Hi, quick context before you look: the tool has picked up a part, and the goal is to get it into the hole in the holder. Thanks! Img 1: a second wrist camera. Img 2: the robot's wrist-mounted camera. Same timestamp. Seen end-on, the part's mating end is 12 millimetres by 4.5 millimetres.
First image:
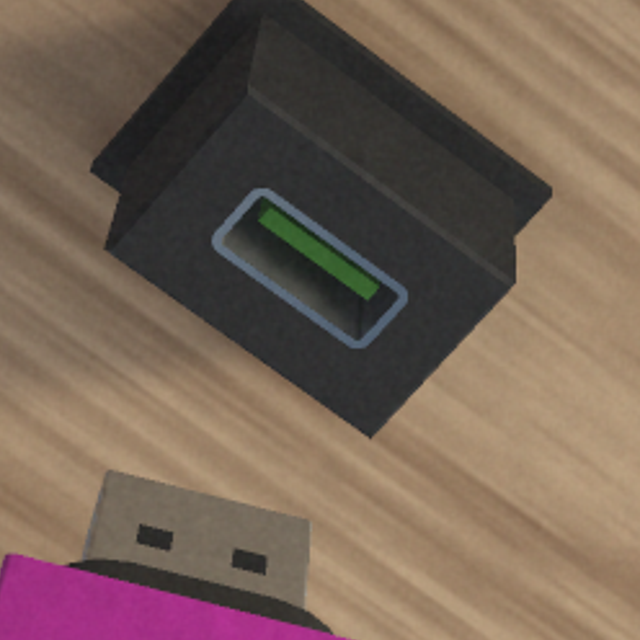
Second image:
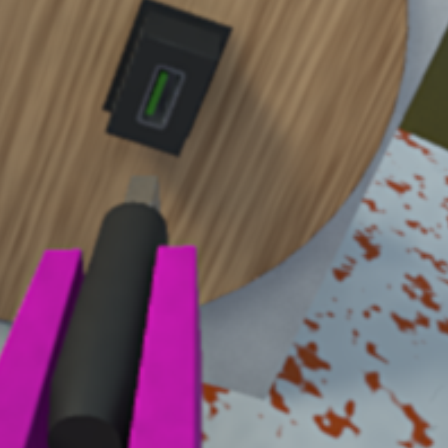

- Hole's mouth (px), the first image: (310, 268)
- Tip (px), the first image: (200, 526)
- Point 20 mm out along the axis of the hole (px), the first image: (290, 425)
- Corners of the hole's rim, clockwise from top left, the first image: (261, 193), (401, 295), (358, 342), (218, 241)
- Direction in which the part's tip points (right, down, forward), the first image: [-0.03, -0.29, 0.96]
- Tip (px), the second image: (147, 206)
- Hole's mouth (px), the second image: (160, 97)
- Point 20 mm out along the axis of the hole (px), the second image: (150, 147)
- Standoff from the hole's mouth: 32 mm
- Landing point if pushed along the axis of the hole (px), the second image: (163, 116)
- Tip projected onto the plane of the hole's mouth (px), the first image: (248, 255)
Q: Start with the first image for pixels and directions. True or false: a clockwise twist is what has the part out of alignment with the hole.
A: False
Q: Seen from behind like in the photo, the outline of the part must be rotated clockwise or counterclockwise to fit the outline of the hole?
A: clockwise
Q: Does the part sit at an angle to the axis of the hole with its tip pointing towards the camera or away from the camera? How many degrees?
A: 1° away
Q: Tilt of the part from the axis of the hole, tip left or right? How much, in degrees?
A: 1° left
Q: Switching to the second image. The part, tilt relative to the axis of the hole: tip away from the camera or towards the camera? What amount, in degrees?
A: 0°
